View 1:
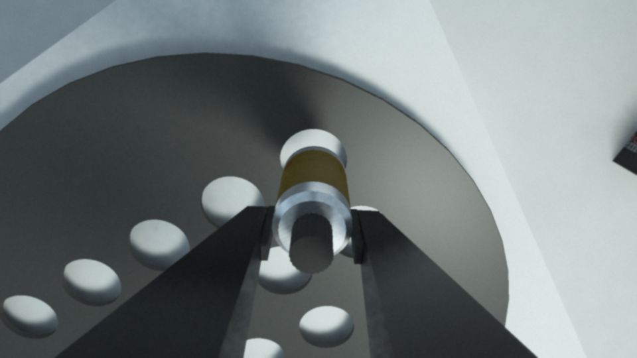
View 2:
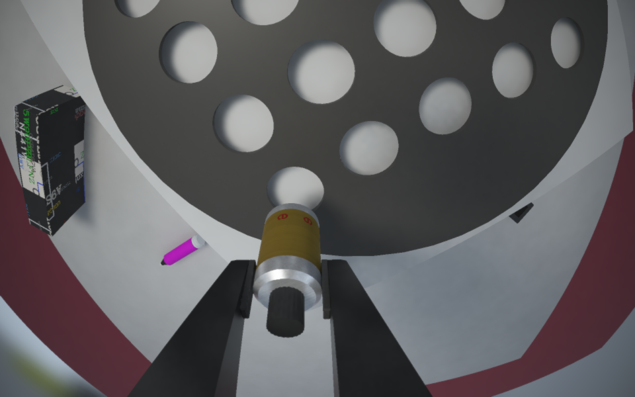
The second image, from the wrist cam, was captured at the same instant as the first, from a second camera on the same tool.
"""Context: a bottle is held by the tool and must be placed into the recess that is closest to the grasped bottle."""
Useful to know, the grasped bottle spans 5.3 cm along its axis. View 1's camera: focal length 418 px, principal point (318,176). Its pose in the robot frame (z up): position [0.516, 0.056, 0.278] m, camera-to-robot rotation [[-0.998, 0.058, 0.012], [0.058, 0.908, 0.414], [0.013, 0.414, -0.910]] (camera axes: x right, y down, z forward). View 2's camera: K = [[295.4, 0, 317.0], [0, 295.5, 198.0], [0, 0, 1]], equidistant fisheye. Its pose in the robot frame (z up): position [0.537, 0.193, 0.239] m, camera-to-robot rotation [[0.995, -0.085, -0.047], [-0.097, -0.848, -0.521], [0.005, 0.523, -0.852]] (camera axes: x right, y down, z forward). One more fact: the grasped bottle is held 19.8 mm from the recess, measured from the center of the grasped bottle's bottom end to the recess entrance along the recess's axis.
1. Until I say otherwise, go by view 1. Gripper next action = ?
Move the bottle 3.3 mm away from the camera. Then guide it straight in.
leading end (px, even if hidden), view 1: (314,173)
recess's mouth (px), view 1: (313,161)
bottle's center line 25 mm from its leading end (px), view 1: (313,204)
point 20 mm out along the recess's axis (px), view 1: (313,181)
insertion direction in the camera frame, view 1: [-0.01, -0.41, 0.91]
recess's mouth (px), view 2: (295,193)
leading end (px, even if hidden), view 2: (292,222)
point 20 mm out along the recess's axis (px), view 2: (292,216)
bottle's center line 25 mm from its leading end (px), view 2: (289,263)
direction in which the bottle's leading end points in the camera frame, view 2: [-0.02, -0.53, 0.85]
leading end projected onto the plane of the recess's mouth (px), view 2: (294,198)
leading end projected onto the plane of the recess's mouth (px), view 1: (314,153)

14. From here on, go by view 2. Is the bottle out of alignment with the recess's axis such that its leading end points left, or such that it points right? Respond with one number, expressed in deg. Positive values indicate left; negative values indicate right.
1.2

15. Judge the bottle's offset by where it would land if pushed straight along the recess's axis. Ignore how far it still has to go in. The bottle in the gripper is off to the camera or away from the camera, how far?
Away from the camera, 3.3 mm.

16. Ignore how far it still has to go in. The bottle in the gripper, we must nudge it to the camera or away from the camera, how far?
To the camera, 3.3 mm.
